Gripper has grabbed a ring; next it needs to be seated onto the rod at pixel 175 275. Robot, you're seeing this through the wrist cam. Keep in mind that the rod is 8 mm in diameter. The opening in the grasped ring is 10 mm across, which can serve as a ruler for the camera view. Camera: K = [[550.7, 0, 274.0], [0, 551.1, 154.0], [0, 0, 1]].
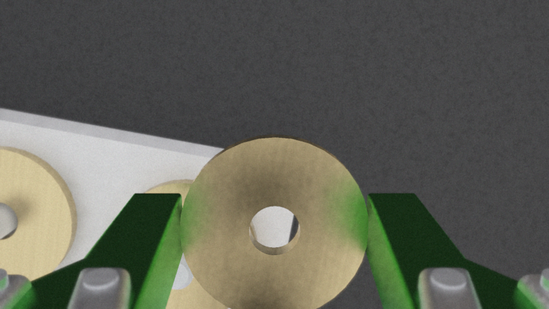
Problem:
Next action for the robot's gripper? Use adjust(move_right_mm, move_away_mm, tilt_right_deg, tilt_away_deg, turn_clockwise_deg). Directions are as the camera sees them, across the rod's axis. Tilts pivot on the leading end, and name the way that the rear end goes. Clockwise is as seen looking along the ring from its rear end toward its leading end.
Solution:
adjust(-17.7, 21.4, -1, 1, 0)
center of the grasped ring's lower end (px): [274, 224]
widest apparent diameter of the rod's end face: 26 px
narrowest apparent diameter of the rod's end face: 24 px
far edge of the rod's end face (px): [172, 286]
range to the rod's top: 13.1 cm
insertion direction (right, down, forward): [0.00, -0.19, 0.98]
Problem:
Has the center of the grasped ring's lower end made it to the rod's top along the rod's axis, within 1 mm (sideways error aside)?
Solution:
no
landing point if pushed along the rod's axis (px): [274, 207]
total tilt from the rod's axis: 1.5 degrees
